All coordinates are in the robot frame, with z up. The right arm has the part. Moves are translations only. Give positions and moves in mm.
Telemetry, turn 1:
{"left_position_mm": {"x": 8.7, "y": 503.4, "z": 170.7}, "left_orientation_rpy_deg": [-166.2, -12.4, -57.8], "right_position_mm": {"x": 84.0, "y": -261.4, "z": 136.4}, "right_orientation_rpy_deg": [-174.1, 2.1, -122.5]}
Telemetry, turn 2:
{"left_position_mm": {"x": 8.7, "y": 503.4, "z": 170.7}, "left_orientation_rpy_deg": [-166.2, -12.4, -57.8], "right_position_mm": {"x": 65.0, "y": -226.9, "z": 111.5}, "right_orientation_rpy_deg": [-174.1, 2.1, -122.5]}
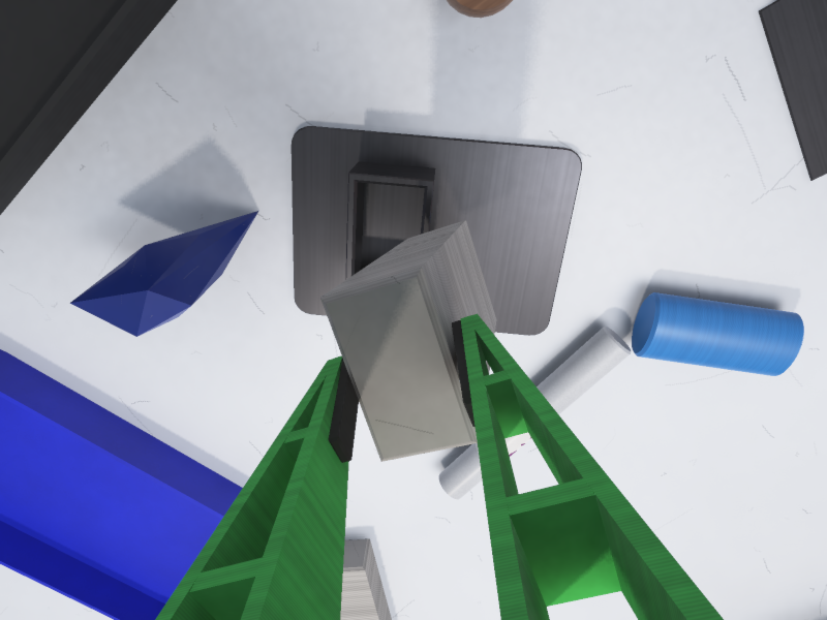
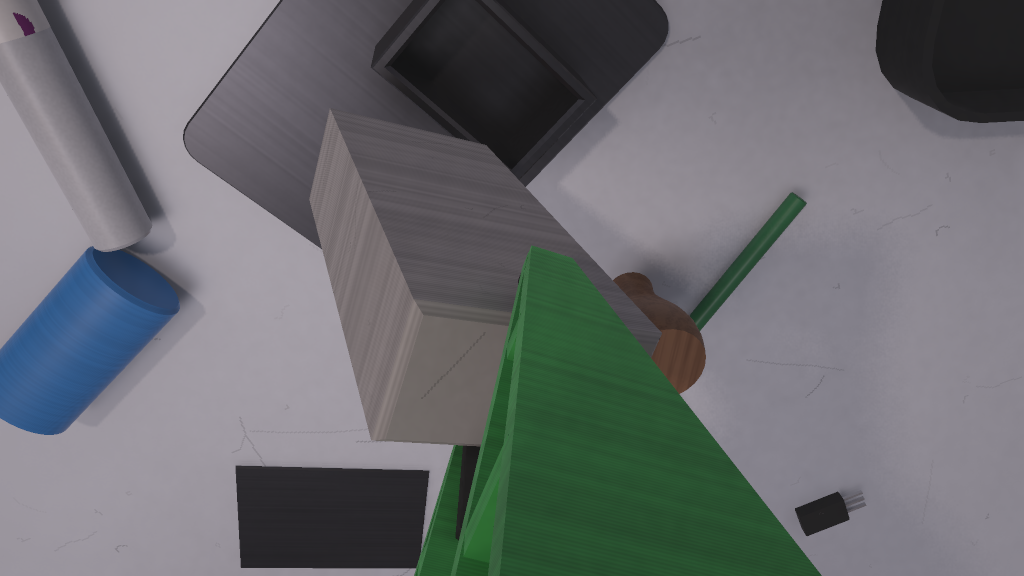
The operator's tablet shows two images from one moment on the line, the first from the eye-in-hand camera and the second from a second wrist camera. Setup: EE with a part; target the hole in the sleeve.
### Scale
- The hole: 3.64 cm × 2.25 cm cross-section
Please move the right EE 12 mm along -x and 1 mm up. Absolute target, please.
{"x": 53.0, "y": -226.9, "z": 112.5}
